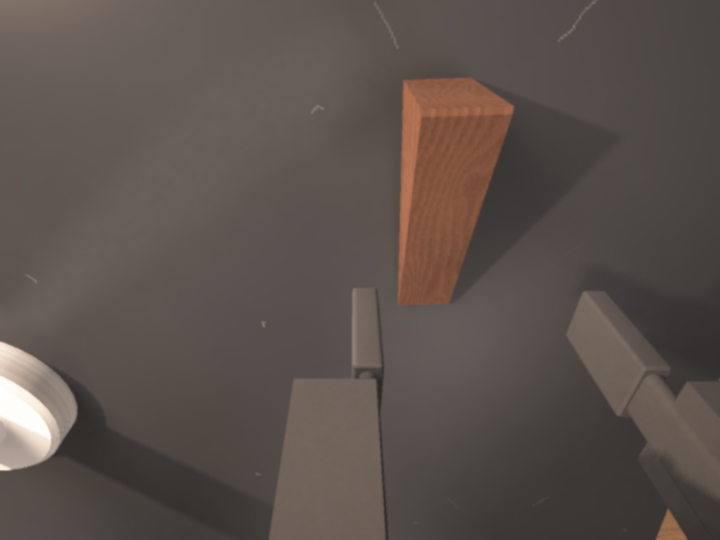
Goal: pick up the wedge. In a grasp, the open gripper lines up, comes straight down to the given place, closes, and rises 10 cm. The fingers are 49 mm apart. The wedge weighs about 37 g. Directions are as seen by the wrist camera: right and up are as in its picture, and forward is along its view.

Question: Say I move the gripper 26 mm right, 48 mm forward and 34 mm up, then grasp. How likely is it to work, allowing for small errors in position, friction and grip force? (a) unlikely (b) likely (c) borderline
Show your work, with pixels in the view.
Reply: Open fingertips: [442, 202] and [576, 205]
Their height above the table: 23 mm
Way in: a finger hits the wedge at [435, 197].
Answer: a

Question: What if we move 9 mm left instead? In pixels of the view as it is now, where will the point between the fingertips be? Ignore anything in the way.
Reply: [439, 312]

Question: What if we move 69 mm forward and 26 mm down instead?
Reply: [429, 357]
